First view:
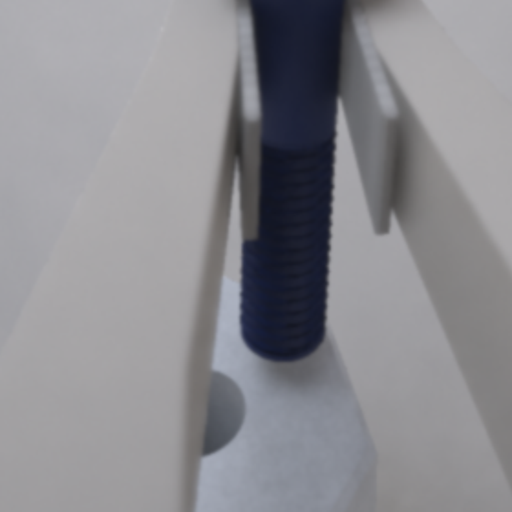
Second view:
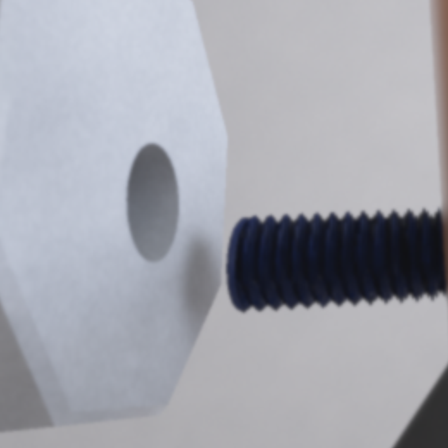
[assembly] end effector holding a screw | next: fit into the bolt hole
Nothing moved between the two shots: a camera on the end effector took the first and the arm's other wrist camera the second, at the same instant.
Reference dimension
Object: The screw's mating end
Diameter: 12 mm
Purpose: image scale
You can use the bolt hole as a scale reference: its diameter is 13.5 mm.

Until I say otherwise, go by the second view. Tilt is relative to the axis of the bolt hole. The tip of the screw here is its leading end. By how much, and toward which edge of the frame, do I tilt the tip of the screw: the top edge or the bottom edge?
2° toward the bottom edge

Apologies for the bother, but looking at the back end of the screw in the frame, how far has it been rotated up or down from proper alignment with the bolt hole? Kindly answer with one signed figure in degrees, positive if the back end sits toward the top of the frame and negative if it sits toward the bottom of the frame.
-2°

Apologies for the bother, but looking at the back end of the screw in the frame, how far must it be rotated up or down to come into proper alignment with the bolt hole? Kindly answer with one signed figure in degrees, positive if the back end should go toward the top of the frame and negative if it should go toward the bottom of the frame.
+2°

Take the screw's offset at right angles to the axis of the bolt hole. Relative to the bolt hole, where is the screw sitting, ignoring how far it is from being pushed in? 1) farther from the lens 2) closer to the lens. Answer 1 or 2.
1

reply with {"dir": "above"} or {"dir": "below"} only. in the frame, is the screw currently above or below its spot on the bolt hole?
{"dir": "below"}

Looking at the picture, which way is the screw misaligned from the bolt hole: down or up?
Down
